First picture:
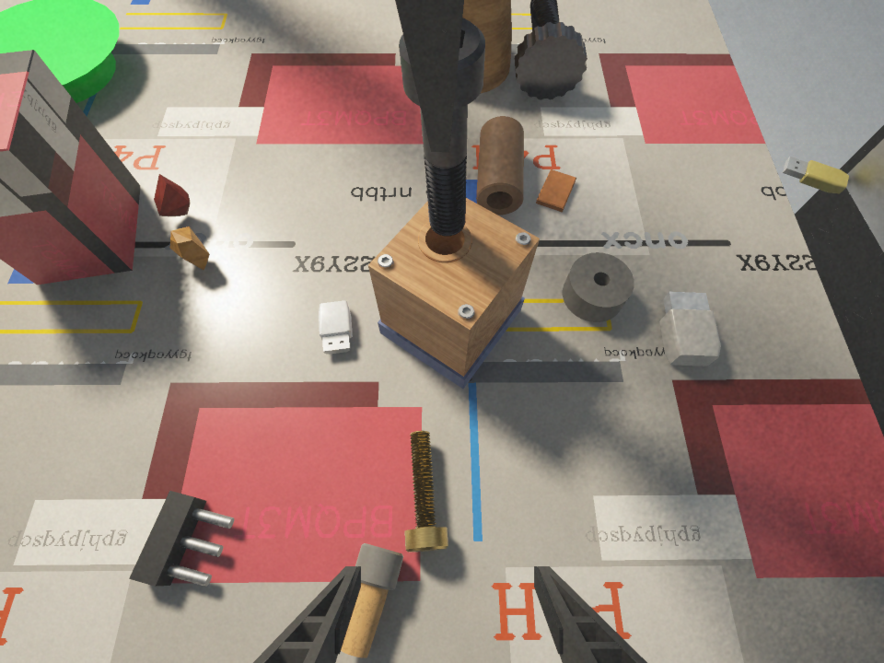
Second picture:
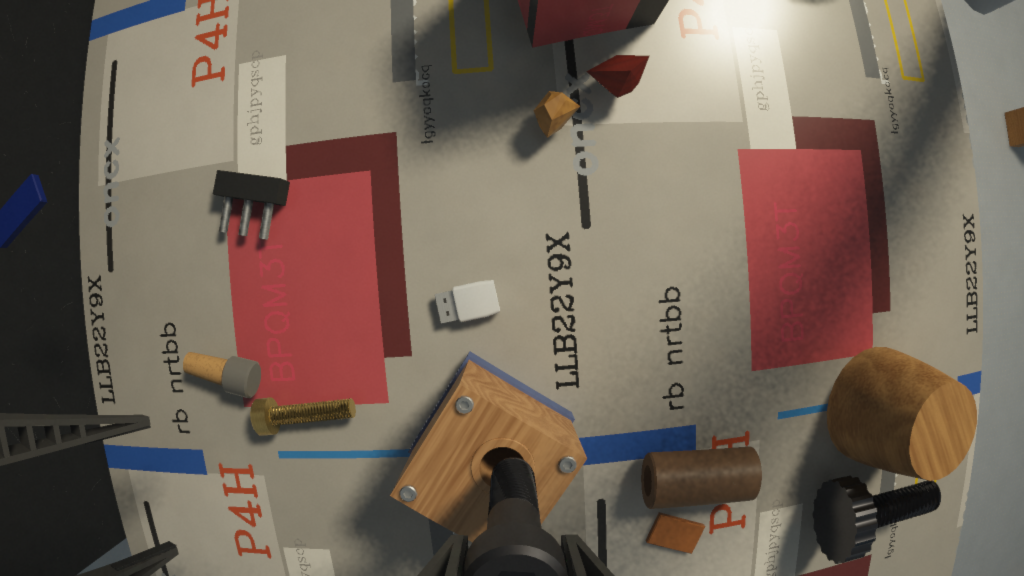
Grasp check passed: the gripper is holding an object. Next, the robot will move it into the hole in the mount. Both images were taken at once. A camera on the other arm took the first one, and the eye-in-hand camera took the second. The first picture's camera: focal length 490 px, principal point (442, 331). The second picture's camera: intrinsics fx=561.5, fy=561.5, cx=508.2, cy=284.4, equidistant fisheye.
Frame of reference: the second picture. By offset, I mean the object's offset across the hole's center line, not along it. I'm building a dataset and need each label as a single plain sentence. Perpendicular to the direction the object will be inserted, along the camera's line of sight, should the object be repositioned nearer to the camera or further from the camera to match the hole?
It should be repositioned nearer to the camera.
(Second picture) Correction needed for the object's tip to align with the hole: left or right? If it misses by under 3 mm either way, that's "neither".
left
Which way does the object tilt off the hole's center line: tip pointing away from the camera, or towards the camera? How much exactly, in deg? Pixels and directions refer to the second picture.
2° away
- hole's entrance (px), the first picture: (445, 238)
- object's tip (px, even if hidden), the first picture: (447, 222)
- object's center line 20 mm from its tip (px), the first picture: (446, 190)
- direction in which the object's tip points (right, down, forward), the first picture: [0.03, 0.43, 0.90]
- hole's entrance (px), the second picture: (502, 468)
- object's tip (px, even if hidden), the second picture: (512, 476)
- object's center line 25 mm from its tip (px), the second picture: (513, 502)
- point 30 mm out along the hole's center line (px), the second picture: (502, 500)
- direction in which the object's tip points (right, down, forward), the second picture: [0.00, 0.00, 1.00]
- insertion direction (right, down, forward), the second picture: [-0.01, -0.03, 1.00]
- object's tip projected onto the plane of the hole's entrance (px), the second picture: (512, 470)
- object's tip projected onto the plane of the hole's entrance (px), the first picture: (447, 231)
